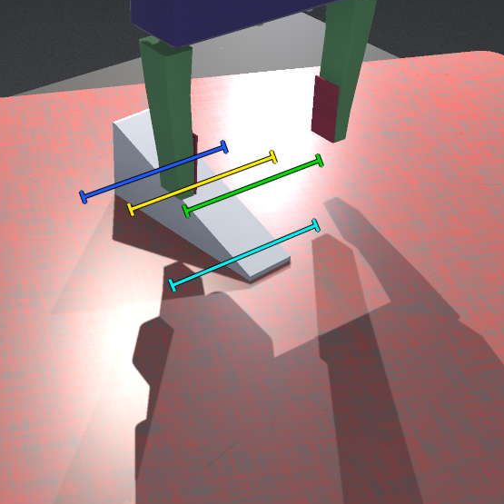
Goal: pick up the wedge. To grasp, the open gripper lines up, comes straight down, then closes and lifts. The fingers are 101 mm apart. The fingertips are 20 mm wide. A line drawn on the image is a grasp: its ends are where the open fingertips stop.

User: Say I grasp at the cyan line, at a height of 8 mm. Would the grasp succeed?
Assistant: Yes.
